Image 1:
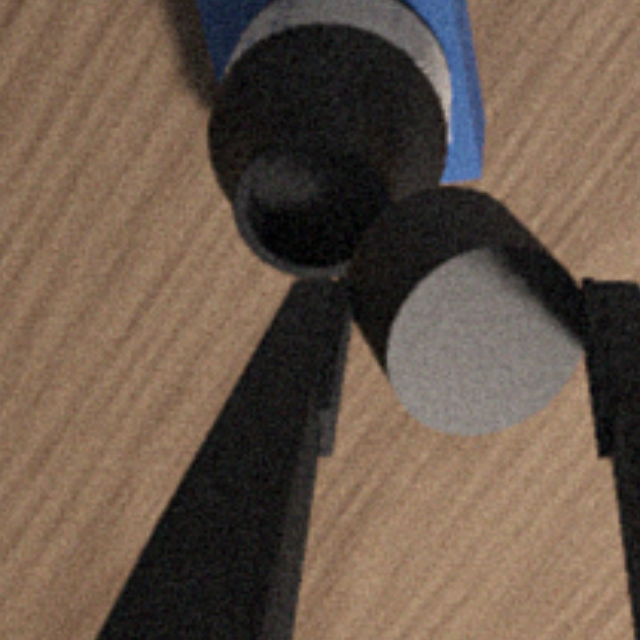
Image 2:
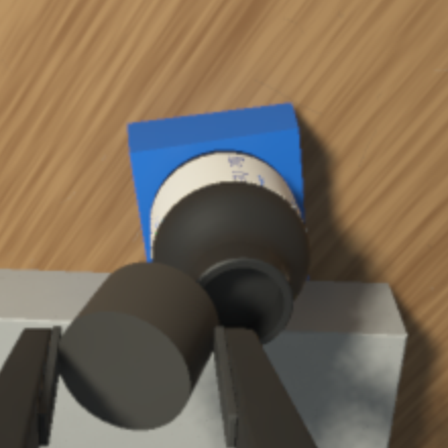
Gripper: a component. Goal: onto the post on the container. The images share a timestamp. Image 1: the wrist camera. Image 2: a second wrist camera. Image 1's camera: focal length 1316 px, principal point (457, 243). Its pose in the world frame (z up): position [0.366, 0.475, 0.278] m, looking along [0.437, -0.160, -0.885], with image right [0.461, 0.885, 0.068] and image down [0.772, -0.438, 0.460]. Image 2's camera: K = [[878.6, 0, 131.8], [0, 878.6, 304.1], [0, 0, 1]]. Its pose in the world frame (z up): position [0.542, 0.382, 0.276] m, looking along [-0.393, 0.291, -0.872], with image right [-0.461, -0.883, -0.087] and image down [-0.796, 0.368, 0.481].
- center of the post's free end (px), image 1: (311, 211)
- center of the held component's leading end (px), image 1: (438, 275)
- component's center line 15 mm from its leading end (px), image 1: (471, 318)
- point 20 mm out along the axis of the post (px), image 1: (297, 271)
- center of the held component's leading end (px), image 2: (156, 319)
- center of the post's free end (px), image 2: (240, 306)
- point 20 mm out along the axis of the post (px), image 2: (249, 348)
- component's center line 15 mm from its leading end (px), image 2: (134, 353)
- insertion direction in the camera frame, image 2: [0.01, -0.47, 0.88]
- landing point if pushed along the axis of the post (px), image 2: (156, 291)
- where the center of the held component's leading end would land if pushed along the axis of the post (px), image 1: (440, 234)
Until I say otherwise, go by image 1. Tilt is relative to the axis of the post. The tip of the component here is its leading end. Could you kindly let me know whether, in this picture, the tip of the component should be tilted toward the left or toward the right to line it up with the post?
The tip should be tilted toward the right.
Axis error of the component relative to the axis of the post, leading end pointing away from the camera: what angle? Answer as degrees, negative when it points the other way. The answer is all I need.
6
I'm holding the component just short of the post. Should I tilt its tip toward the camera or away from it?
Toward the camera.
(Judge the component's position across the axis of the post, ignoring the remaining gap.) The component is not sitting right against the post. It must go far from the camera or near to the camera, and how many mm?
Near to the camera, by 0.9 mm.
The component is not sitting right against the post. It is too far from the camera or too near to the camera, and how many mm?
Too far from the camera, by 0.9 mm.
